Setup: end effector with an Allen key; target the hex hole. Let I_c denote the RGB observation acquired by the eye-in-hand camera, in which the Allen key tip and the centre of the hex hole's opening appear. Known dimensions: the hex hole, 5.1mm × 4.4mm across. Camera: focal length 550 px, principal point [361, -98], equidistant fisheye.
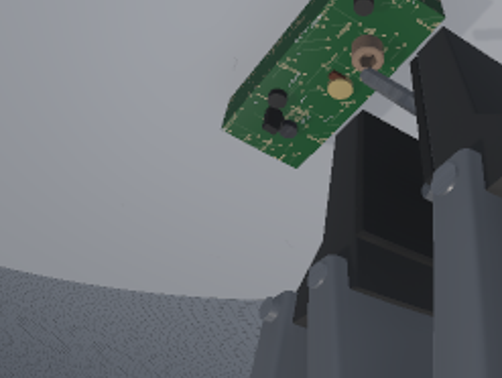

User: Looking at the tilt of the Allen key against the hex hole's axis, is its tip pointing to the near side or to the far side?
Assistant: Far side

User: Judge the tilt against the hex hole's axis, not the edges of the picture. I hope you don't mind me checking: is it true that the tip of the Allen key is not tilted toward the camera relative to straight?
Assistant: Yes

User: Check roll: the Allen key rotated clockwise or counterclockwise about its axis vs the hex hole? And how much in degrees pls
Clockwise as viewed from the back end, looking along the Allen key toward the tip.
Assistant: Can't tell exactly from this view: probably between 9° clockwise and 28° counterclockwise. I'd look again from closer, or from another side.

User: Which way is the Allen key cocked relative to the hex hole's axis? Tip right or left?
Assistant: Left

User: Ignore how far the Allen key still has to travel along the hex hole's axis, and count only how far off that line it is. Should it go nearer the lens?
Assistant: No

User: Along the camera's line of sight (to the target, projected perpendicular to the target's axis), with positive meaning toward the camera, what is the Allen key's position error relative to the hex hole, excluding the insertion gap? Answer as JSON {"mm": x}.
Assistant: {"mm": 1.9}

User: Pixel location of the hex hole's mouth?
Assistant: [367, 60]

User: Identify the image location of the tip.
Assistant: [366, 74]

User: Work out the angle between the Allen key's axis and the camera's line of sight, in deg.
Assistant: 33

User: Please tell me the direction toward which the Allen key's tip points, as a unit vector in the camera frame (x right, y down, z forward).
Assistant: [-0.45, -0.02, 0.89]

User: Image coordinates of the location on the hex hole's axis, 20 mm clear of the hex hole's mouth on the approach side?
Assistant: [369, 110]

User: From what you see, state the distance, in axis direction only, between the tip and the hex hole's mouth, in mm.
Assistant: 8.6

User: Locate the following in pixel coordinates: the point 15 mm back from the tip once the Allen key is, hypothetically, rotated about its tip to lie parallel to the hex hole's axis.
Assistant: [368, 114]

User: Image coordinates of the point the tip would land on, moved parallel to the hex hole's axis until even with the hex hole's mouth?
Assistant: [366, 55]
